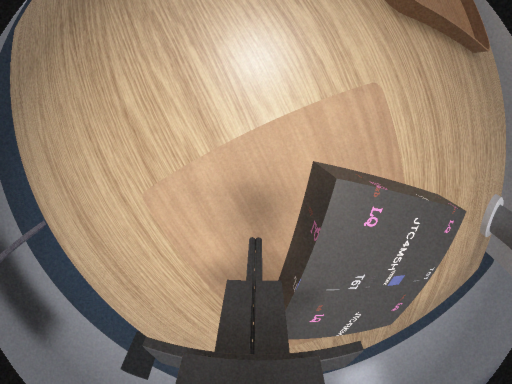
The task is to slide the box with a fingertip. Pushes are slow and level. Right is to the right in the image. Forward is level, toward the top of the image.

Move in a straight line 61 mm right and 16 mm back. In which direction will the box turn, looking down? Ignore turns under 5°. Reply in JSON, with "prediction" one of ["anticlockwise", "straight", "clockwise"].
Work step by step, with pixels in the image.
The push goes from [255, 242] to [322, 254].
In the image, it goes mostly right.
The center of mass is at [371, 271]. Projected to the push's height, it's at [365, 263].
The push's line passes through the center of mass.
Pushing right, through the center of mass, slides it with almost no turn.
Answer: {"prediction": "straight"}
